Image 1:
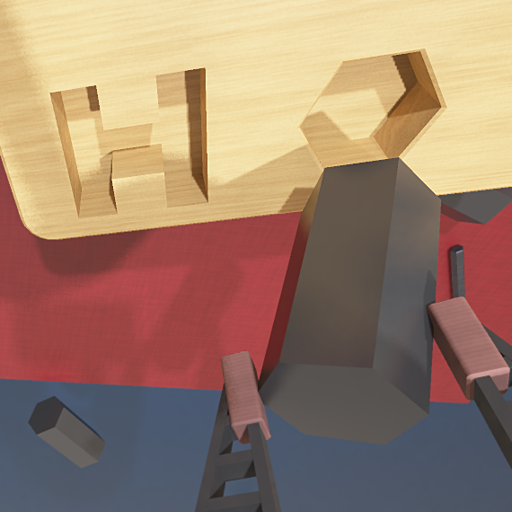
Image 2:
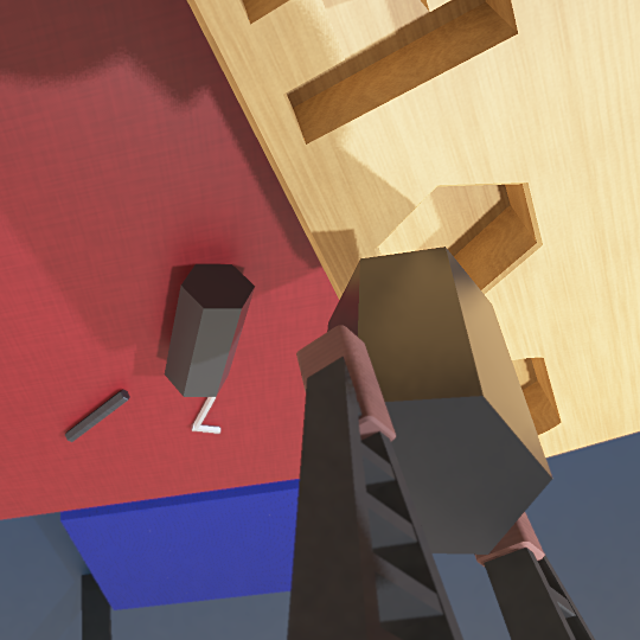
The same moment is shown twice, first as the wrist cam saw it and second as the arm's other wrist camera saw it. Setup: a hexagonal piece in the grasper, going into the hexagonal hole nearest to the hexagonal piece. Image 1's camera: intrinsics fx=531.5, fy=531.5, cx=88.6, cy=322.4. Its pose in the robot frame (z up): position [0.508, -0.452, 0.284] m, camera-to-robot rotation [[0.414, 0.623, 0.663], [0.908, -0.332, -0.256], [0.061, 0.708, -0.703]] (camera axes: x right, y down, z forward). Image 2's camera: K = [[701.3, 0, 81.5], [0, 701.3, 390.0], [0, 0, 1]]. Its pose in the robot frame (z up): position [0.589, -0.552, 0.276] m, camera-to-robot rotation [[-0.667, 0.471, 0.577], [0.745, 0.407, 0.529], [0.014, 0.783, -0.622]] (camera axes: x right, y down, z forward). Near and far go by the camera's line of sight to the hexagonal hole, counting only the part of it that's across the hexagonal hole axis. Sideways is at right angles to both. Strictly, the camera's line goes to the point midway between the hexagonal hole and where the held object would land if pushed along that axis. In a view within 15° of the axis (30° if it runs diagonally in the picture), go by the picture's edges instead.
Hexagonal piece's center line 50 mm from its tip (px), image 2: [417, 419]
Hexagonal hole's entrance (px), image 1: [370, 118]

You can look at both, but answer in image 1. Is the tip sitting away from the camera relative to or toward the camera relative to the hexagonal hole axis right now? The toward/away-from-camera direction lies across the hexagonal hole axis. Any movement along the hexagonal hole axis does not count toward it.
Away

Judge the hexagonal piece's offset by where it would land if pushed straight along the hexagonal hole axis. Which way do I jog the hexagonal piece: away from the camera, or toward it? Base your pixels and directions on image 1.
toward
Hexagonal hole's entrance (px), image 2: [457, 247]
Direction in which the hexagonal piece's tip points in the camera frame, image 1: [0.37, -0.78, 0.51]
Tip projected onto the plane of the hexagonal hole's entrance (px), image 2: [386, 265]

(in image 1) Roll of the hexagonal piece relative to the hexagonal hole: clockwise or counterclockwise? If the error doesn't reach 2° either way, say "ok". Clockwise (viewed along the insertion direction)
Counterclockwise

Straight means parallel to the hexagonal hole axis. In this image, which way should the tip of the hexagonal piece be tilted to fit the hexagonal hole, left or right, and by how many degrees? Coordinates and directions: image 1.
Left, 21 degrees

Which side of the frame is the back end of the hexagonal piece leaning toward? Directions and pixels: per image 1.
Left
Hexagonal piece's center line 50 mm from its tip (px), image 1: [345, 338]
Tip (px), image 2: [406, 313]
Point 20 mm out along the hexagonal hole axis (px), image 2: [484, 294]
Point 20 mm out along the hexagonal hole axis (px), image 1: [393, 151]
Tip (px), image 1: [366, 207]
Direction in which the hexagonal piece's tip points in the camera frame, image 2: [0.33, -0.50, 0.80]
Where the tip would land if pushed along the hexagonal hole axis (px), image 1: [347, 171]

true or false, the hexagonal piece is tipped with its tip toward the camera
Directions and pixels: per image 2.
false

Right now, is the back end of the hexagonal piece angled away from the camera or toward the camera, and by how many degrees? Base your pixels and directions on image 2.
Toward the camera, 21 degrees
